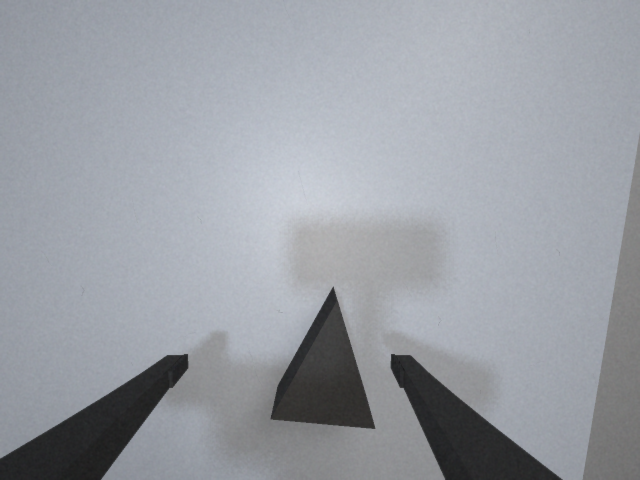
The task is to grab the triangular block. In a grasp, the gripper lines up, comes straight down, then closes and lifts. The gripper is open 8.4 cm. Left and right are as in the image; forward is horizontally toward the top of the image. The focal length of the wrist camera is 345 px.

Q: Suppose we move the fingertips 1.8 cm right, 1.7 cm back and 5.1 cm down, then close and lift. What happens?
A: It's held firmly, and lifts cleanly.

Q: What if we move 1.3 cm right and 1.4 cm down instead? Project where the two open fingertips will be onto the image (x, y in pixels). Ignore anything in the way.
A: [228, 347] and [412, 347]

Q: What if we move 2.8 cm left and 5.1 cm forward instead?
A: [114, 239] and [323, 240]

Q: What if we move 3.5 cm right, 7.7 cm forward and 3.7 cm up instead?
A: [255, 159] and [540, 162]
